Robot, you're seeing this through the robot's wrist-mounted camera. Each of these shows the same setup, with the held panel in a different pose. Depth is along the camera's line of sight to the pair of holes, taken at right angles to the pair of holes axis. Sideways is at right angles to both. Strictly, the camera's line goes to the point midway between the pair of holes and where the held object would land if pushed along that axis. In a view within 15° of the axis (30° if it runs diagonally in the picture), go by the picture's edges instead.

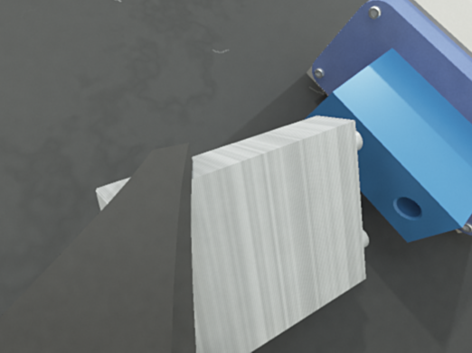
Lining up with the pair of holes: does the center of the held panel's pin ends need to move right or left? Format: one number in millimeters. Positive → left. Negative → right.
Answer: 1
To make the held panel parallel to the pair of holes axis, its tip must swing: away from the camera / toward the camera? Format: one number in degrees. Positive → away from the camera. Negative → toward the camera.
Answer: -4
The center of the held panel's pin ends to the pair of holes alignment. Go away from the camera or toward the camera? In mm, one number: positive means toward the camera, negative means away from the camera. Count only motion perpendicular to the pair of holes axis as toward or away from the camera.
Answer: -2
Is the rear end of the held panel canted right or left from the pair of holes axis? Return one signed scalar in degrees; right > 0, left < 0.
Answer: -14

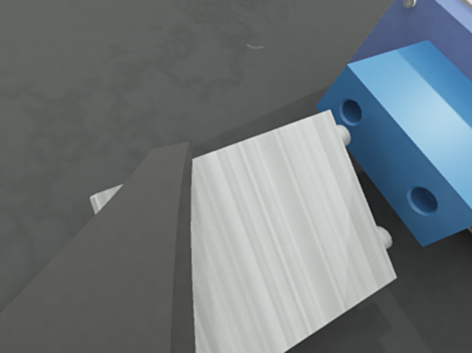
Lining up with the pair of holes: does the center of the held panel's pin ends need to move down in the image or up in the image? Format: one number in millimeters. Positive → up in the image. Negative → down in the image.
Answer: 6
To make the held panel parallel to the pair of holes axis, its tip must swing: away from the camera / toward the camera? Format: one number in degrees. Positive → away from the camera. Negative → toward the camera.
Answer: 0
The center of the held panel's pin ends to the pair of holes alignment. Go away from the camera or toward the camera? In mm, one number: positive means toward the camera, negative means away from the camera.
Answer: 7
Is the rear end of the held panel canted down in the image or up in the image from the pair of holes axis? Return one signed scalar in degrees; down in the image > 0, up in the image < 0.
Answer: 0
